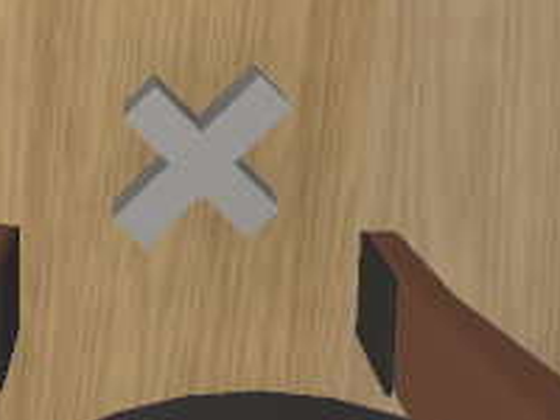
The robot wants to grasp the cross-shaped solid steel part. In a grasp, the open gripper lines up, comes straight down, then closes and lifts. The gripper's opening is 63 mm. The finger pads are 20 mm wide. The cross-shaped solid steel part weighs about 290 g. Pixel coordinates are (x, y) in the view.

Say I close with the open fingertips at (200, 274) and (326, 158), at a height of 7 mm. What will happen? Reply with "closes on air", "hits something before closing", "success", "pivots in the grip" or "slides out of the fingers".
success
